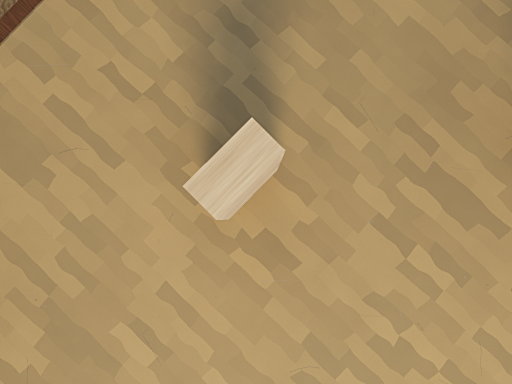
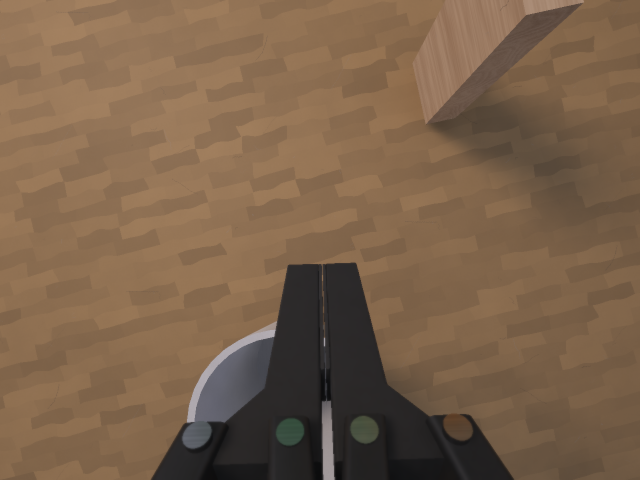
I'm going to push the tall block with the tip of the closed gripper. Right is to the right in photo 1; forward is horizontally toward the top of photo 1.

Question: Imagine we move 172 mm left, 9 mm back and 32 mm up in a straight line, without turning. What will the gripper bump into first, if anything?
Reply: Nothing
